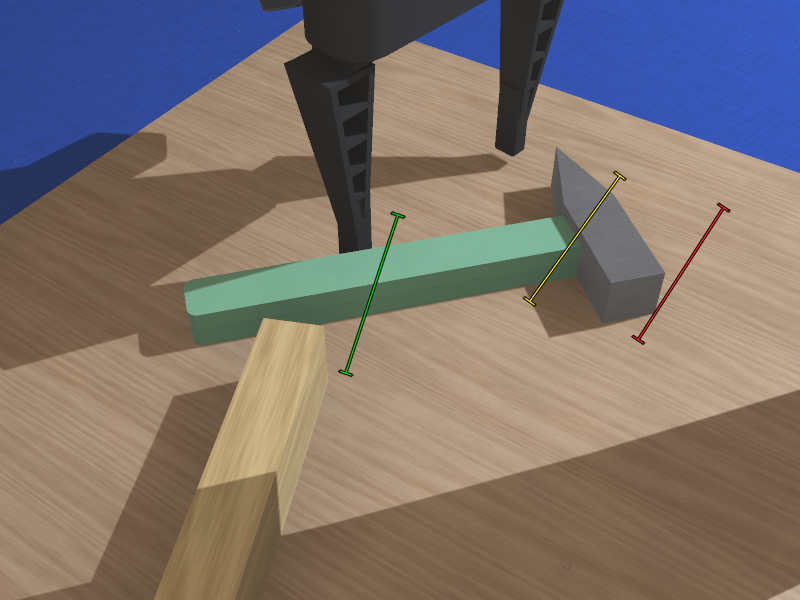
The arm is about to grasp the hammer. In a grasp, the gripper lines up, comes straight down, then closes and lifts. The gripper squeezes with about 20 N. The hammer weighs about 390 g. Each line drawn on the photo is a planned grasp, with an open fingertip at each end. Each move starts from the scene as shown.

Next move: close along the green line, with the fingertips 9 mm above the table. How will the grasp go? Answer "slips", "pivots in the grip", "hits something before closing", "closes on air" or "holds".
pivots in the grip

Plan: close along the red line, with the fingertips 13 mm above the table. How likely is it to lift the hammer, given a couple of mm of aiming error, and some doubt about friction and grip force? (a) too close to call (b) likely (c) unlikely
c

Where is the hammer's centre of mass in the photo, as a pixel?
(576, 244)
